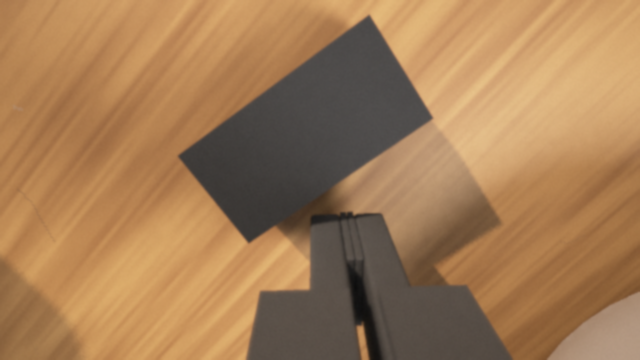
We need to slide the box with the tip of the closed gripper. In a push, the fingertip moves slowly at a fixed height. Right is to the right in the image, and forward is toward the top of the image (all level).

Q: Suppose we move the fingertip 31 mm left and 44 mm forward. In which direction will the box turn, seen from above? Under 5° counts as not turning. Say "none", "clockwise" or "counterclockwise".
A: clockwise

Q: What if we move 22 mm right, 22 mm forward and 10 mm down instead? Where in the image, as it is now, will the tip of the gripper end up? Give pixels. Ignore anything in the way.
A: (405, 174)

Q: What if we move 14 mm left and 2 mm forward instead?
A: (306, 235)

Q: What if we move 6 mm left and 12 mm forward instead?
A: (329, 209)

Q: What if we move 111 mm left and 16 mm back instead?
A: (38, 285)
